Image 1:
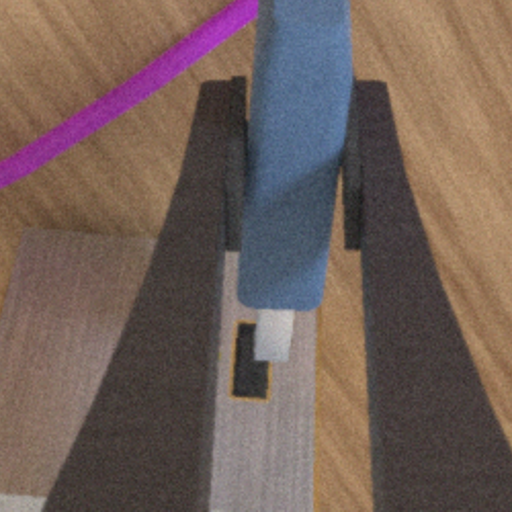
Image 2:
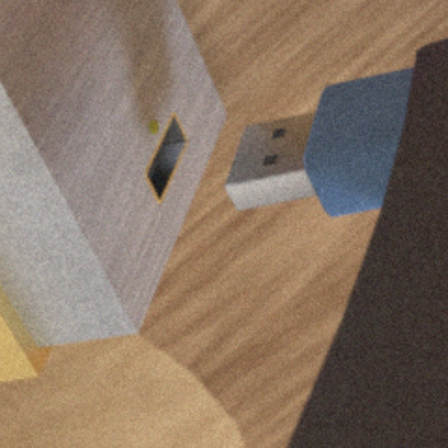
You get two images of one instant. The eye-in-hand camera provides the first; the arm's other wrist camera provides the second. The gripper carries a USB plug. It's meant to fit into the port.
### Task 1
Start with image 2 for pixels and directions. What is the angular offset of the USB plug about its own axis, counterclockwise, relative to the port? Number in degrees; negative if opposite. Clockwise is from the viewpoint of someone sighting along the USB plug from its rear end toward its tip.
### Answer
1

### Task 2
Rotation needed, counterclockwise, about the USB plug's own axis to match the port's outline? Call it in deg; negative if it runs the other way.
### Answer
-1

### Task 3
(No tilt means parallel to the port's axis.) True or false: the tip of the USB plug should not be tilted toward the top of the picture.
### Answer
False

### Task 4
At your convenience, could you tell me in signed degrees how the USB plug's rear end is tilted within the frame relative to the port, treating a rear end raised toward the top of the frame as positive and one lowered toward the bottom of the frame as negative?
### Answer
+2°

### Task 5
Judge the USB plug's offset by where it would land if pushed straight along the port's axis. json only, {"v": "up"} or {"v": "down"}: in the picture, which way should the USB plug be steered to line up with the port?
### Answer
{"v": "up"}

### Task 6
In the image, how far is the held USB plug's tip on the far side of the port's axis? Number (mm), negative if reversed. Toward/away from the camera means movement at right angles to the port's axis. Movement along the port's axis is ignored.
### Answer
-0.9

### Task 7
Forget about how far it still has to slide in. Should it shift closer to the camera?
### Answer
No

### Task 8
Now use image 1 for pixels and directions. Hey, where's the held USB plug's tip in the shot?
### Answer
[273, 324]

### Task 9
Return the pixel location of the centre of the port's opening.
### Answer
[251, 359]

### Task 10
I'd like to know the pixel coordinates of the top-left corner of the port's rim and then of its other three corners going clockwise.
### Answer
[237, 322], [271, 325], [267, 399], [231, 396]

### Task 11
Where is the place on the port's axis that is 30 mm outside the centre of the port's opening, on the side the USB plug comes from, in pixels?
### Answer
[278, 201]

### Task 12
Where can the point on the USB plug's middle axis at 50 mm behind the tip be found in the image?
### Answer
[306, 17]

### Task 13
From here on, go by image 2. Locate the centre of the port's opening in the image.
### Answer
[166, 157]

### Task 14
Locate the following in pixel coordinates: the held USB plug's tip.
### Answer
[240, 167]

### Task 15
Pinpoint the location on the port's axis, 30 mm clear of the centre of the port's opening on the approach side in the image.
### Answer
[381, 122]

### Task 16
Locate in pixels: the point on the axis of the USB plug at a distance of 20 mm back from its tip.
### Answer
[384, 138]

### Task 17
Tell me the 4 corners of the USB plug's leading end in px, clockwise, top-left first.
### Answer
[244, 125], [257, 149], [236, 212], [222, 186]

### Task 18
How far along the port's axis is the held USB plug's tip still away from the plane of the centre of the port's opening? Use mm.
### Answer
10.5 mm

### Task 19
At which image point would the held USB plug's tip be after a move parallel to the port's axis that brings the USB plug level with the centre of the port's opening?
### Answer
[166, 179]

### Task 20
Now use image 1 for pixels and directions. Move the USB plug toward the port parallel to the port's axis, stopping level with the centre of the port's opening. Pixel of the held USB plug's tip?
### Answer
[263, 376]

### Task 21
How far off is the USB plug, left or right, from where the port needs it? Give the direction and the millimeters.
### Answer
2.0 mm right

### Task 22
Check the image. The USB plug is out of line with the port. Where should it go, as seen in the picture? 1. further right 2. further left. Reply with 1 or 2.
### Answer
2
